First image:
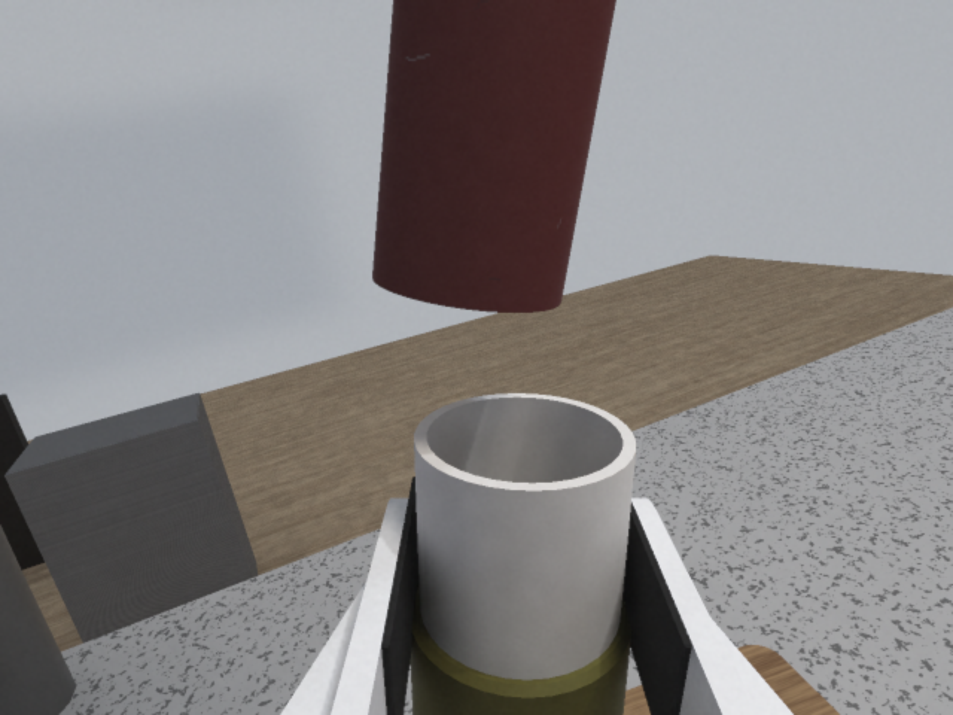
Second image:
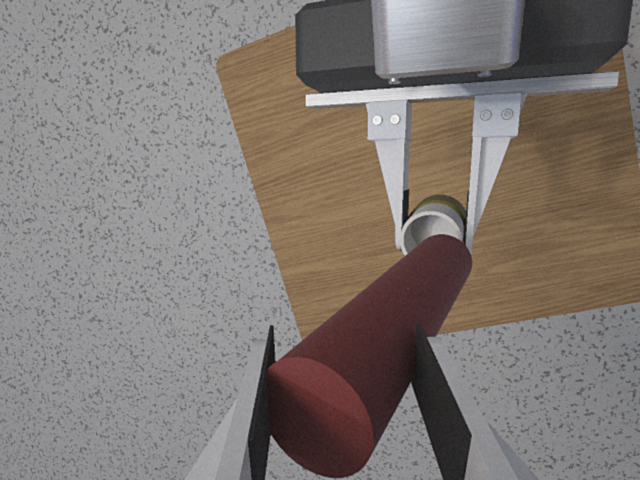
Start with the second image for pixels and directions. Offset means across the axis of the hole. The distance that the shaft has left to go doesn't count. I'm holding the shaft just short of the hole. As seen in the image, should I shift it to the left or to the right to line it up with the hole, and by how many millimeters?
To the left, 6.7 mm
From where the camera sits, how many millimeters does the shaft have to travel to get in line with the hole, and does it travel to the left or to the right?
6.7 mm, to the left
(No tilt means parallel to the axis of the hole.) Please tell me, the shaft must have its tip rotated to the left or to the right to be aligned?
To the left.
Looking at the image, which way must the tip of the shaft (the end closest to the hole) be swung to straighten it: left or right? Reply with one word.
left
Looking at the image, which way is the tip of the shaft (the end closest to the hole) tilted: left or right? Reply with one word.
right
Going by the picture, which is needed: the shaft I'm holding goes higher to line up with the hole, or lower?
higher
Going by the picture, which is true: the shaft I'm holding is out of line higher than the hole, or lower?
lower
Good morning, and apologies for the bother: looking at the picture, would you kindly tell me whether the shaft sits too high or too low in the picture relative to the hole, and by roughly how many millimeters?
Too low, by 3.6 mm
